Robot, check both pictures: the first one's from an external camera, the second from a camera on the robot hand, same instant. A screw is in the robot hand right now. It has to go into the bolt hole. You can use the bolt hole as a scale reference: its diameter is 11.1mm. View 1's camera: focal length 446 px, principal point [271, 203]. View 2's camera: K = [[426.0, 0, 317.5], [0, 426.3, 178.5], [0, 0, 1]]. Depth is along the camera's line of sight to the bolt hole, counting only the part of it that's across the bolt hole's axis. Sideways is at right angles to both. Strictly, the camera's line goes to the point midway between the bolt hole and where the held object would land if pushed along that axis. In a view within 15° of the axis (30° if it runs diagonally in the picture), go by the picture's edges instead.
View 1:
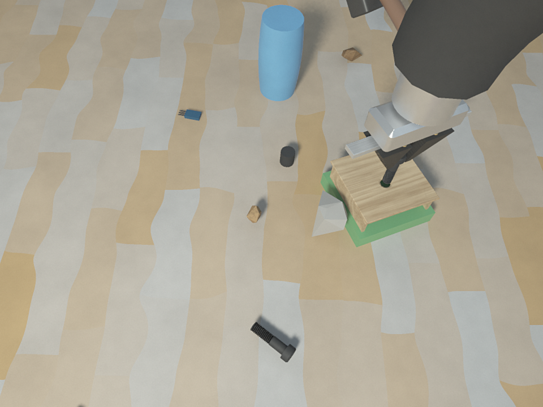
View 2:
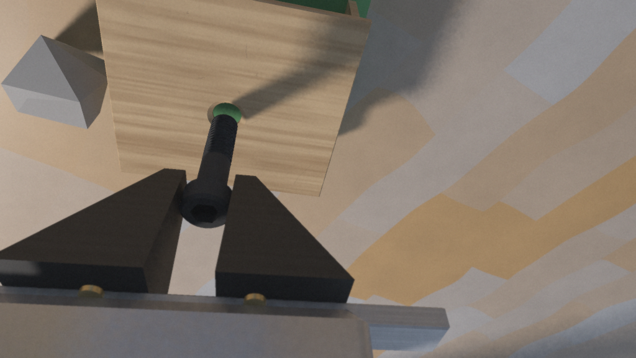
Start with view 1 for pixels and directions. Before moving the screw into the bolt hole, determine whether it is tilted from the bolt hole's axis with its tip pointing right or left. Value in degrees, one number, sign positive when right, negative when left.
0
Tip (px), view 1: [386, 180]
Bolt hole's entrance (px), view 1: [385, 182]
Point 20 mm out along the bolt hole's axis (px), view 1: [390, 171]
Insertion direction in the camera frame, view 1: [-0.05, 0.53, 0.85]
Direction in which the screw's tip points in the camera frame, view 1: [-0.05, 0.53, 0.85]
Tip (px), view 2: [224, 124]
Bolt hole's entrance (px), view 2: [226, 116]
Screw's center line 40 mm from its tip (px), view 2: [207, 201]
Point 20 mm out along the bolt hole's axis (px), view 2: [219, 150]
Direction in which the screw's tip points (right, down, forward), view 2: [-0.03, -0.69, 0.73]
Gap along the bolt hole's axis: 0.45 cm
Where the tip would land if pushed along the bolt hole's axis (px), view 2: [226, 117]
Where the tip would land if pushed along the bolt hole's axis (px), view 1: [385, 182]
